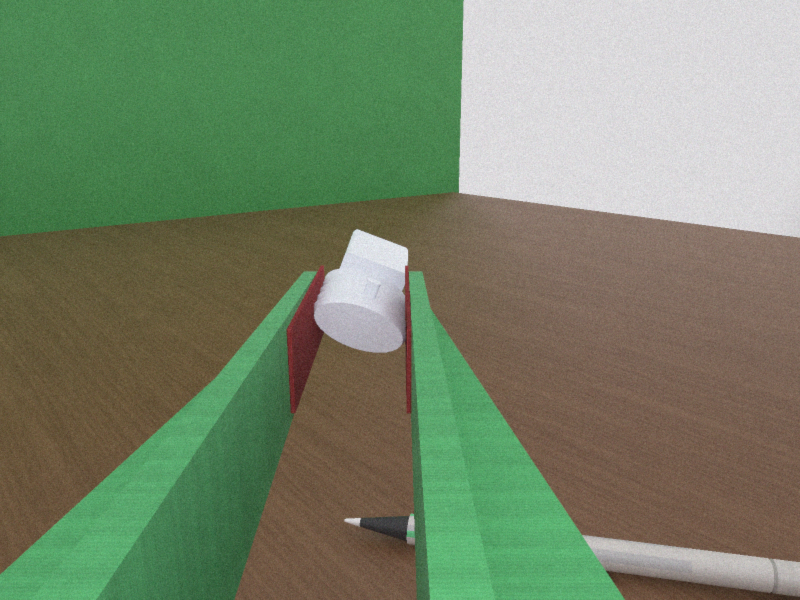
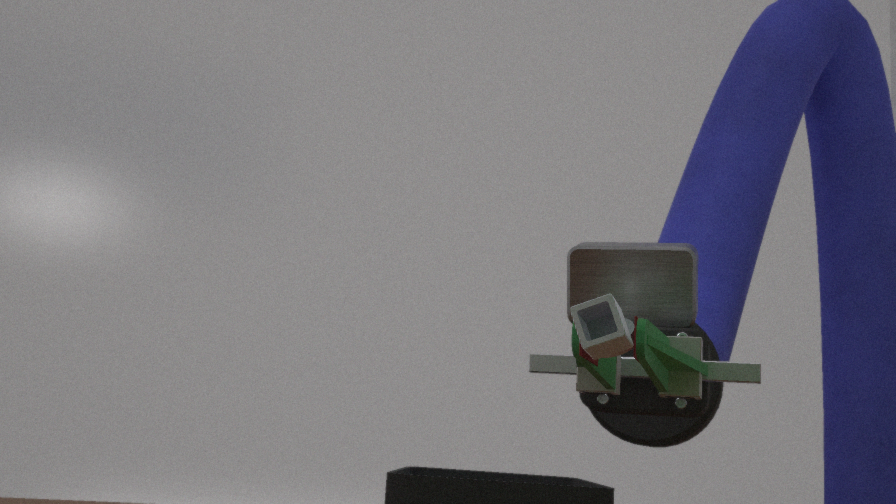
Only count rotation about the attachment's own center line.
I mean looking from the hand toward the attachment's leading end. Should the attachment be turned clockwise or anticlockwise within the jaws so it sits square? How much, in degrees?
Anticlockwise, 21 deg
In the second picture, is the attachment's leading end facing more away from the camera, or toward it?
Toward
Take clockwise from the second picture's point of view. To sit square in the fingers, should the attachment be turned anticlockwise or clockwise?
Clockwise
